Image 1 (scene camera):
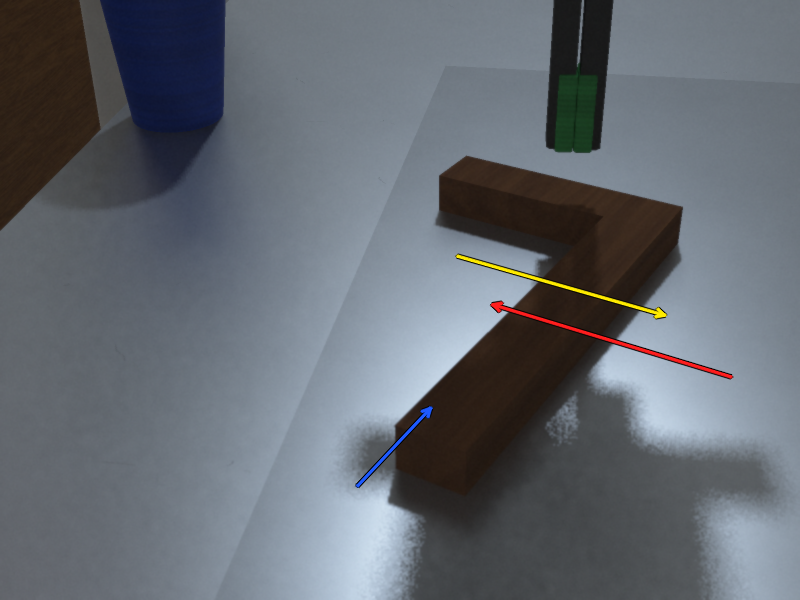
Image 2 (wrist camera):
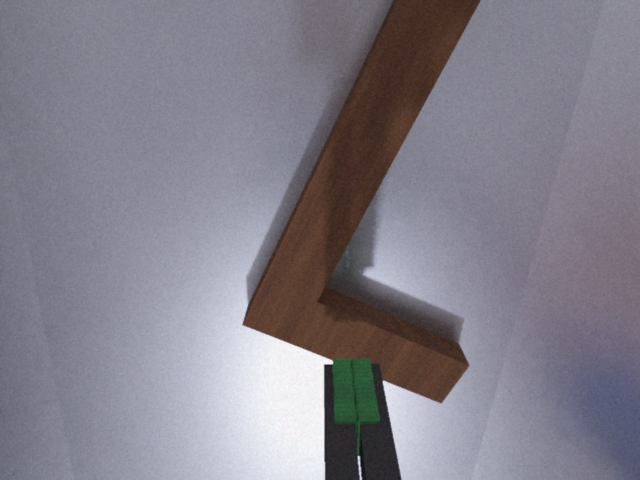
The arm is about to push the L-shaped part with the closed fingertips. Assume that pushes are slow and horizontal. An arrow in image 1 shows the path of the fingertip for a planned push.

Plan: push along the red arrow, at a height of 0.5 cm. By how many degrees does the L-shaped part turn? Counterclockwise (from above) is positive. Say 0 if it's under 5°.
-27
